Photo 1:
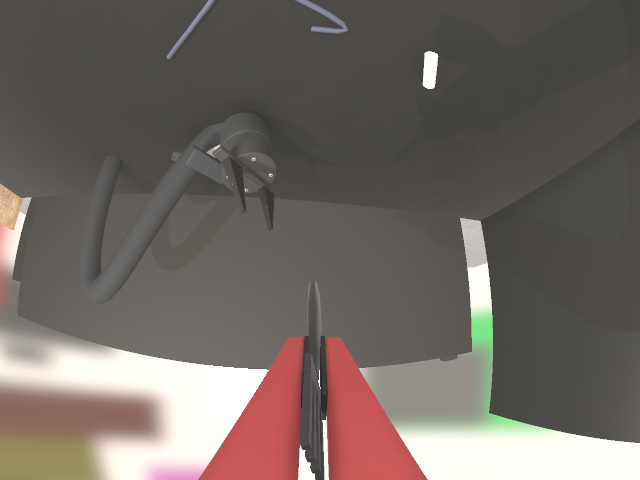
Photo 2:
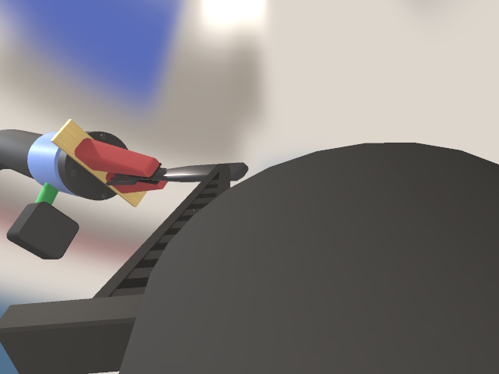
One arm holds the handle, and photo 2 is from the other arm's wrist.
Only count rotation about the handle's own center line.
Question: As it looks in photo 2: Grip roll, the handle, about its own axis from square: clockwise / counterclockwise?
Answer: clockwise

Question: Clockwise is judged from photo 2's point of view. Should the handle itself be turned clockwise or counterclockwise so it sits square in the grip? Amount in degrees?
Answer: counterclockwise, 12°

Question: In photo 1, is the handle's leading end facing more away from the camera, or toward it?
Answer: away

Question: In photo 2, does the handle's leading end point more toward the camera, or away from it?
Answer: toward
